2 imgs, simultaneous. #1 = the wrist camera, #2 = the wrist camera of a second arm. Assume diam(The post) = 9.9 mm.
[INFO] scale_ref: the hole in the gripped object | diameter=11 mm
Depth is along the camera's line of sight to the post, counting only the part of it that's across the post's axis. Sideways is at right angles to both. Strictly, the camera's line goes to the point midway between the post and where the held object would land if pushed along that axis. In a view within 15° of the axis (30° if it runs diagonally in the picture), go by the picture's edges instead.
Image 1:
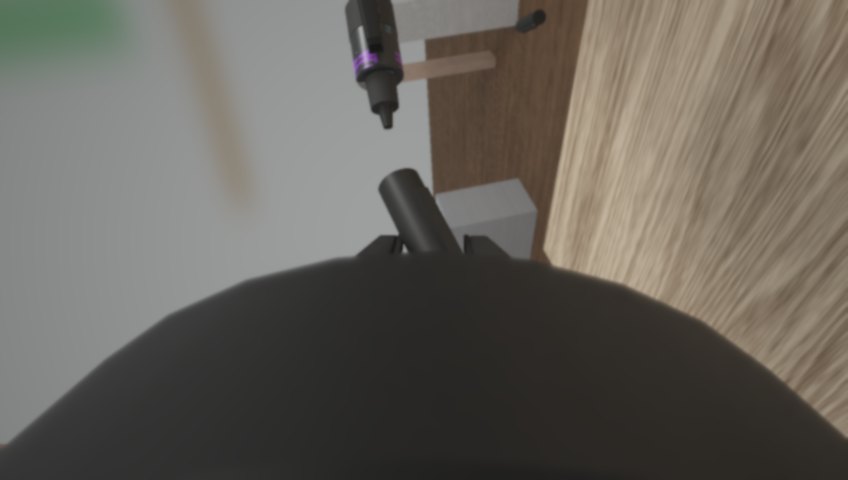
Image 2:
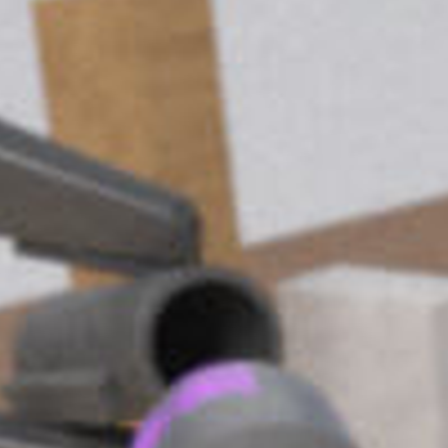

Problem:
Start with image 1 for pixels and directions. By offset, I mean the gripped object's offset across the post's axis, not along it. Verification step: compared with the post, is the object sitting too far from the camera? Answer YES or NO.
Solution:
YES

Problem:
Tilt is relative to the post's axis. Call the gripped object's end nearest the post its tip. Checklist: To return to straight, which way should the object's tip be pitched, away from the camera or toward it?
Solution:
The tip should be pitched 13° toward the camera.

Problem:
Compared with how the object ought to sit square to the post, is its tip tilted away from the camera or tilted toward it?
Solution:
Away from the camera

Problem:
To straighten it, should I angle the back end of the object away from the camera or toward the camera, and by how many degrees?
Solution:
Away from the camera, 13 degrees

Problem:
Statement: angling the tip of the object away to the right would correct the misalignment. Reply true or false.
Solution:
true

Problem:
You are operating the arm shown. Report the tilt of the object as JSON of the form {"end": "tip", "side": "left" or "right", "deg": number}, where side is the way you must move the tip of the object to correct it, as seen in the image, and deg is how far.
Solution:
{"end": "tip", "side": "right", "deg": 15}
